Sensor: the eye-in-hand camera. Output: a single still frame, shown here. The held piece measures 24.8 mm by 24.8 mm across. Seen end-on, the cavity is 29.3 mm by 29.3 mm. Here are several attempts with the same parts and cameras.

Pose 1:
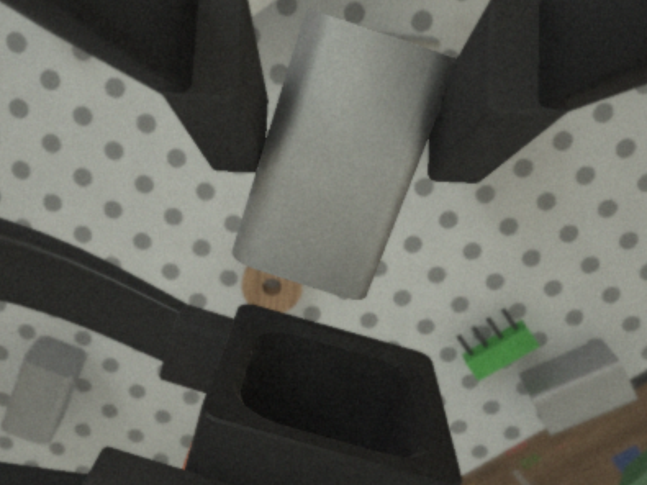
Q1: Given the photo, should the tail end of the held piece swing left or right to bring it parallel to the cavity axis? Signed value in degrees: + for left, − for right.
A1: 2
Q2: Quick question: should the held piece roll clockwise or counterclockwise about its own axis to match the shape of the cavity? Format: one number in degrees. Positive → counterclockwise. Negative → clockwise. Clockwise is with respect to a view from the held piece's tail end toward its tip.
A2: 0
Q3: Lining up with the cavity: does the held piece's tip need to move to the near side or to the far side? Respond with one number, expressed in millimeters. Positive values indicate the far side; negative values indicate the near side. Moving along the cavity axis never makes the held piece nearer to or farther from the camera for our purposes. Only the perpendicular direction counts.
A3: -16.4
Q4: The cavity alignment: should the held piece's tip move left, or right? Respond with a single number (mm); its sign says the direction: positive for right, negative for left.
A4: 11.9
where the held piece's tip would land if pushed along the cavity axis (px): (284, 316)

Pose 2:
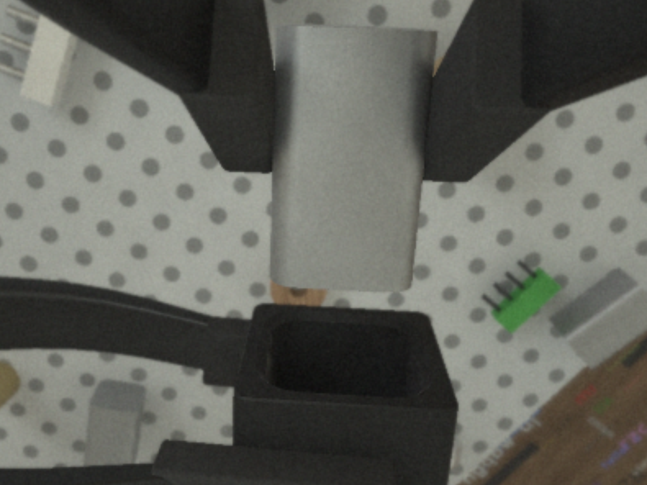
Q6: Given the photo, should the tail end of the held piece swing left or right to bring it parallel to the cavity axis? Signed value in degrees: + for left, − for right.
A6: 0
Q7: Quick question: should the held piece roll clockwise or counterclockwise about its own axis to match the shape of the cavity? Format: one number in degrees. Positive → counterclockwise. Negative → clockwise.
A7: 0
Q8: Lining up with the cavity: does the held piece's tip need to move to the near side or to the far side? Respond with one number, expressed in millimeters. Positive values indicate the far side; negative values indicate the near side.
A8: 1.2
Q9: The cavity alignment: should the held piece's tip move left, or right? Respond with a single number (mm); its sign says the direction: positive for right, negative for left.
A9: 1.7
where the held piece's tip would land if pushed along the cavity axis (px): (334, 350)

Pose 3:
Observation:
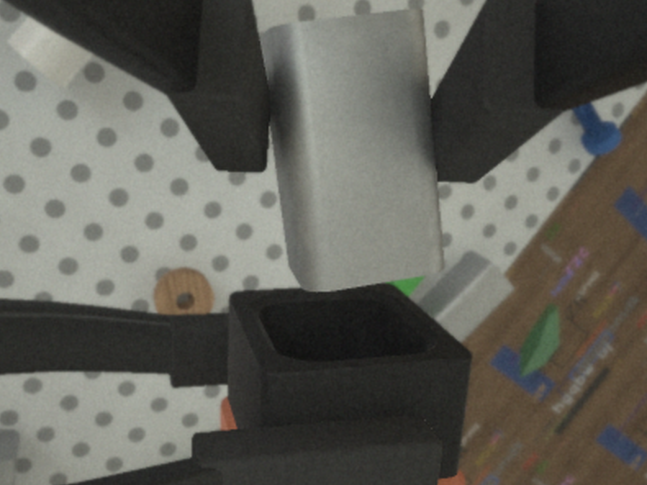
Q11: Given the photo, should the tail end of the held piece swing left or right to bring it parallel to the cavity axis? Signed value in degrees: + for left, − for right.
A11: -10
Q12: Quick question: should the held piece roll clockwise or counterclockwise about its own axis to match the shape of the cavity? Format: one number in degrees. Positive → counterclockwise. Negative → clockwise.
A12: 6
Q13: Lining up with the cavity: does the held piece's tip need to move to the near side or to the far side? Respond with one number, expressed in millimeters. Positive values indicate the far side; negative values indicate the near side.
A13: 6.6
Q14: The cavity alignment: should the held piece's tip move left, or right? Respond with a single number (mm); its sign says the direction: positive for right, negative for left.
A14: -3.4
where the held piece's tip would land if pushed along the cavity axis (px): (356, 335)

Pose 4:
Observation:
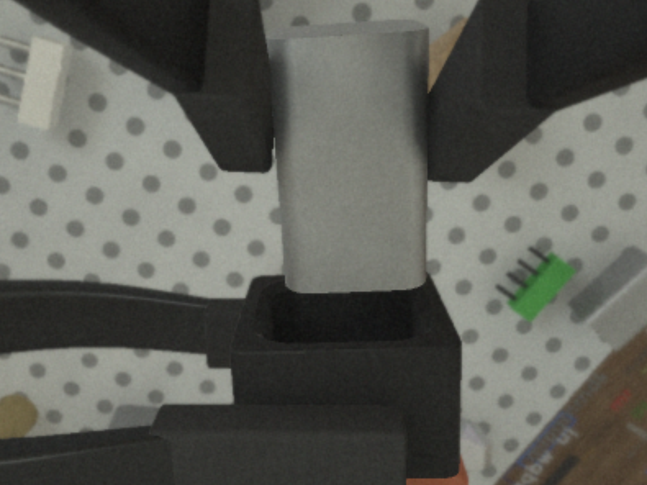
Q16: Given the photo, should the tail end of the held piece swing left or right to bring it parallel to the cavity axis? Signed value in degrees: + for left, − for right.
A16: 0
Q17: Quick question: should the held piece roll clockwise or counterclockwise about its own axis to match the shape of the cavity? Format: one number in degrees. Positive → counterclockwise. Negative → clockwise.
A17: 0
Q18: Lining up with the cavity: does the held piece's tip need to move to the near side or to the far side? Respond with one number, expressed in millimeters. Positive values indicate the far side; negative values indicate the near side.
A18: 0.1
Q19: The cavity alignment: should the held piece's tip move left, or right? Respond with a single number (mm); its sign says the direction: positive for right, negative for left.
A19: -2.4
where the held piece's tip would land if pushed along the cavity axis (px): (354, 305)

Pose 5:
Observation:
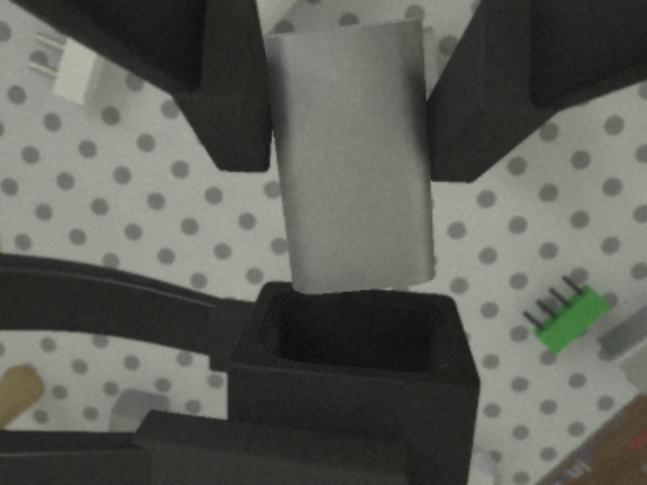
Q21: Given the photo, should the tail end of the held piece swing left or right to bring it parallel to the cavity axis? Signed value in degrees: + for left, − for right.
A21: -9
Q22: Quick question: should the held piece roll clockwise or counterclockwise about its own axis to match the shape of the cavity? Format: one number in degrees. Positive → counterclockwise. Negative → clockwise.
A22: -4
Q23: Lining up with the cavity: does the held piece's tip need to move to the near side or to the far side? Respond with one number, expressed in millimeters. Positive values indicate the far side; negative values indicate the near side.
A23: -7.7
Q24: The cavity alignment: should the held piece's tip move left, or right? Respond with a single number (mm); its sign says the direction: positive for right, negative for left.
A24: -0.3
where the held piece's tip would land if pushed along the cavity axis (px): (357, 308)

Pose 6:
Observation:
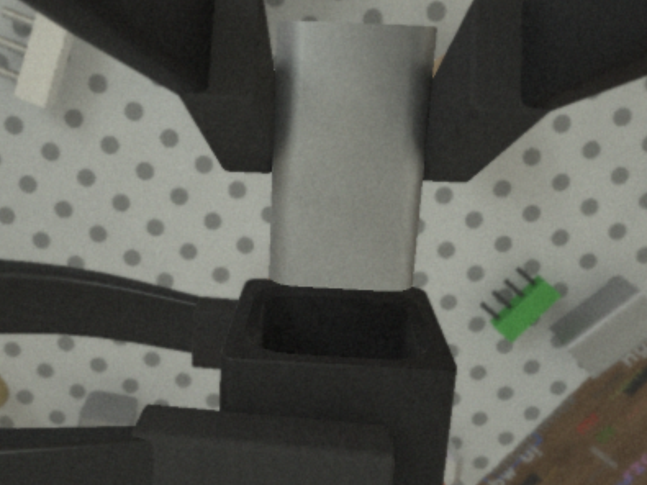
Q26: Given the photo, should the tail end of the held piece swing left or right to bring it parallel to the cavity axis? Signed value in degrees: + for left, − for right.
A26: 0
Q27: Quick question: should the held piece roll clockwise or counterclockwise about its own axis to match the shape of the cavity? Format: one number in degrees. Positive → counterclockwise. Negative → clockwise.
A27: 0
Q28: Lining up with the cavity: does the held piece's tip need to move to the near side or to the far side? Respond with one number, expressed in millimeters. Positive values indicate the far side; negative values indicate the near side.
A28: 0.0
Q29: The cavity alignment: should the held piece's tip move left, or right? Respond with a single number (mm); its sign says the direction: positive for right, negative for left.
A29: 0.0
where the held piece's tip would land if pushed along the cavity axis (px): (336, 317)

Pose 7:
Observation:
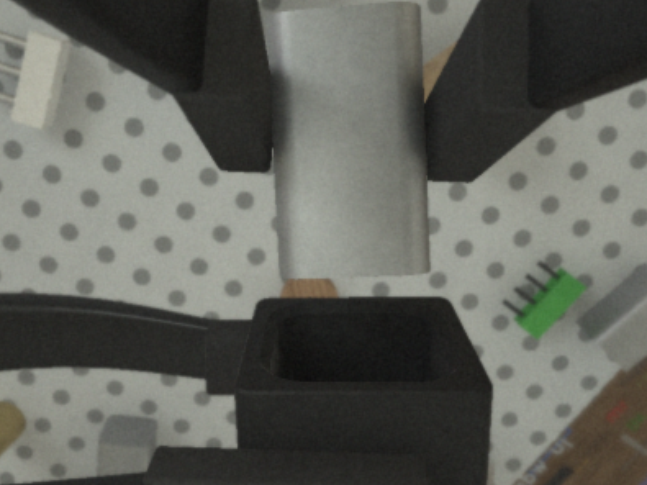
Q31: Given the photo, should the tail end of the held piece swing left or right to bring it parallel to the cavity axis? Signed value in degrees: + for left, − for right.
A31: -2
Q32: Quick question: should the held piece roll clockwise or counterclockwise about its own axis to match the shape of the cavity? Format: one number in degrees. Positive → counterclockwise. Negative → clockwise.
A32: 4
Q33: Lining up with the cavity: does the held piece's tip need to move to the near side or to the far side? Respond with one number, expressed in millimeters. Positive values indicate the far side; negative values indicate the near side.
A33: -4.1
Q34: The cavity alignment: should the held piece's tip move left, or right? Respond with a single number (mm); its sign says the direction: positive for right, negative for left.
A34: 0.2
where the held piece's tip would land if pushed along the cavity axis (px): (355, 326)

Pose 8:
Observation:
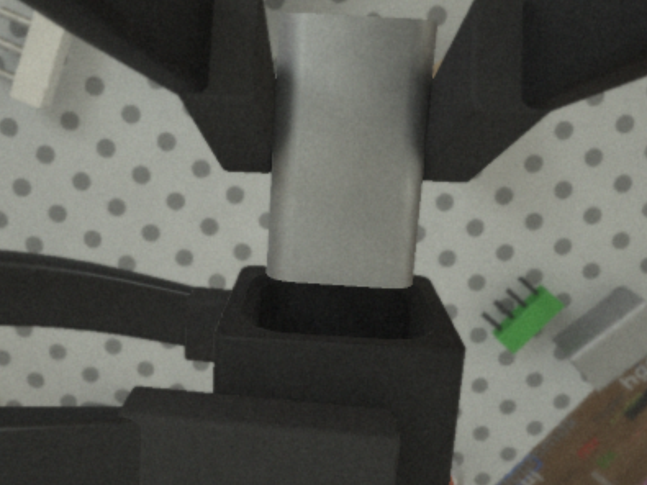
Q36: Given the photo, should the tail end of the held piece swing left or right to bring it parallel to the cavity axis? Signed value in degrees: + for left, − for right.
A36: 0
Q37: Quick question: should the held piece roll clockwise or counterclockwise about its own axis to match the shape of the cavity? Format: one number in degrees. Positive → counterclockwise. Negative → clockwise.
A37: 0
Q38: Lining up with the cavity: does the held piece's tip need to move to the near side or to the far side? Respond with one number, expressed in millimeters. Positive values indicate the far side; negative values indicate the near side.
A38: -2.8
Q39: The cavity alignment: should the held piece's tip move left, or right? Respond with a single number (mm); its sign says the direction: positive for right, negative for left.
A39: 0.2
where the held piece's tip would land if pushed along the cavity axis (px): (336, 295)
